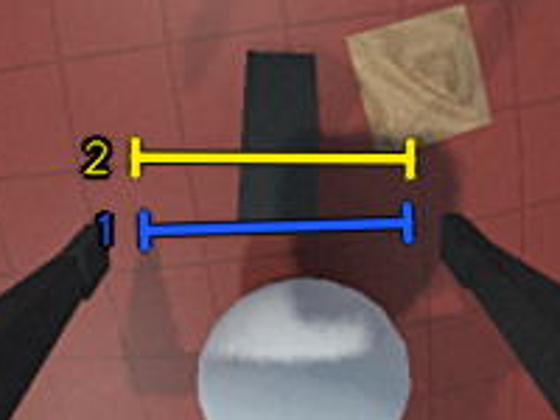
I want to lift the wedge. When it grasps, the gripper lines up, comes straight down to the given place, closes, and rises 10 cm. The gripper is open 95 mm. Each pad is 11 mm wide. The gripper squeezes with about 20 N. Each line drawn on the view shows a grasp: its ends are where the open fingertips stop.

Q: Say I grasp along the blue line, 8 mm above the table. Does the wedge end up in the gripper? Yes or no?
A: No
